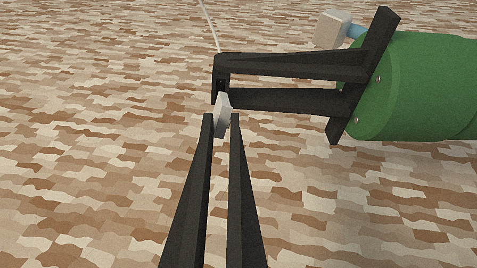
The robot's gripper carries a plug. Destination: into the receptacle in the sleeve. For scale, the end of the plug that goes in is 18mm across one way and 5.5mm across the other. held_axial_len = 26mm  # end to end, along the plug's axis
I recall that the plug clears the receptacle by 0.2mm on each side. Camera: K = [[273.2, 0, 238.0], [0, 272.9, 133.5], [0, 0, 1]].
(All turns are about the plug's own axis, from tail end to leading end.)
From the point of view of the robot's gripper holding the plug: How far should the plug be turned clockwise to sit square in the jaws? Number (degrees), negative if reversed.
-16.7
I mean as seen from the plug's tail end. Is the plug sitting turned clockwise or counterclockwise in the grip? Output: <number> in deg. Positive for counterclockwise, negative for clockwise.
-16.7
